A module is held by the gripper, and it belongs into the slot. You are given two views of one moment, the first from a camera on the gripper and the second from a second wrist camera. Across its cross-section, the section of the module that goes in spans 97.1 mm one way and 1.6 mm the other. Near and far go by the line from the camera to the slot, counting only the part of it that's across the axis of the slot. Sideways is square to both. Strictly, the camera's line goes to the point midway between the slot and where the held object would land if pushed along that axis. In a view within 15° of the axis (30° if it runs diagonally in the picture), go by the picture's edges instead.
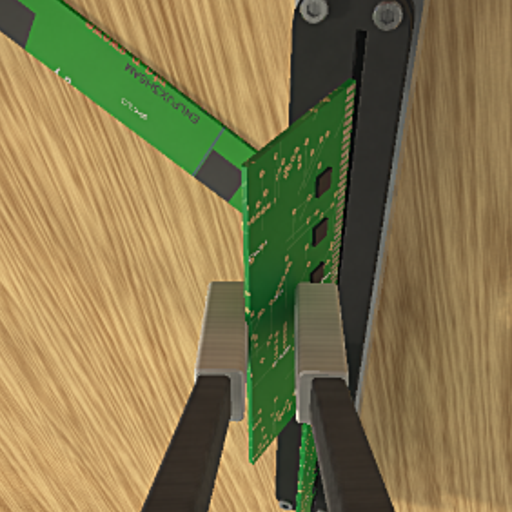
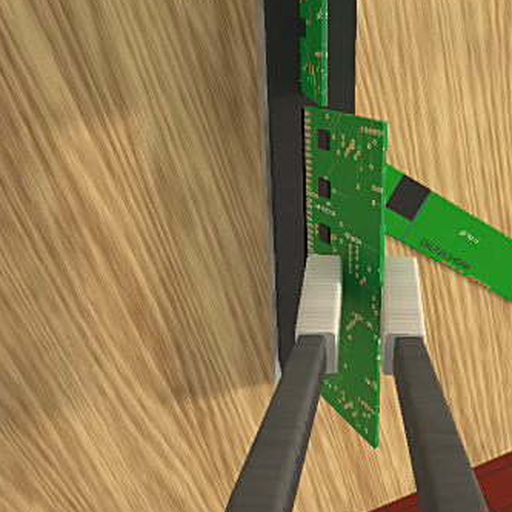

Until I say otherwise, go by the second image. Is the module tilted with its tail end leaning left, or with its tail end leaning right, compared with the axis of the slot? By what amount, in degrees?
right, 18 degrees
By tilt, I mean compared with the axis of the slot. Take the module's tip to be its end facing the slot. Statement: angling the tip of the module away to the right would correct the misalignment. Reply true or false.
true
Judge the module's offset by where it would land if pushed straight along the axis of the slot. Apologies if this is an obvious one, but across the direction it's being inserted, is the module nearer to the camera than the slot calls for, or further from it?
nearer
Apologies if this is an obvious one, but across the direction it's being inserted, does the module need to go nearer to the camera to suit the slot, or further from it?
further
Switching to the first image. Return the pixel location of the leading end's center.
(337, 251)
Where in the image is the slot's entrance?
(343, 206)
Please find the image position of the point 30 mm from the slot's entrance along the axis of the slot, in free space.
(321, 273)
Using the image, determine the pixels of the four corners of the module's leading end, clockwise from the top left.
(348, 88), (355, 90), (328, 367), (324, 365)
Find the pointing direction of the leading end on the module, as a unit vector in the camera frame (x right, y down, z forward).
[0.58, -0.59, 0.56]
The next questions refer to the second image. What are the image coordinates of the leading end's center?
(309, 259)
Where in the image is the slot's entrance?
(307, 251)
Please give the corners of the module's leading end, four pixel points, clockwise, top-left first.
(303, 114), (308, 114), (314, 378), (310, 379)
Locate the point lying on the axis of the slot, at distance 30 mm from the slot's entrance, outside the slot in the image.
(322, 284)
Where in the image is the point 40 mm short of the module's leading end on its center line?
(377, 302)
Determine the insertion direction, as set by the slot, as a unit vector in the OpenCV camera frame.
[-0.19, -0.41, 0.89]
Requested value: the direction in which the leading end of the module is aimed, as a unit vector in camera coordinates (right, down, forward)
[-0.49, -0.35, 0.80]
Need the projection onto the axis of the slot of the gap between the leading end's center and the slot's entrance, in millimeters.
16.4 mm
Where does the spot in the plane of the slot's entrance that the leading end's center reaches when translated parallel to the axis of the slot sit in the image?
(302, 243)
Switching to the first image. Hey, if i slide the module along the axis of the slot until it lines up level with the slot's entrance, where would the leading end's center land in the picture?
(348, 217)
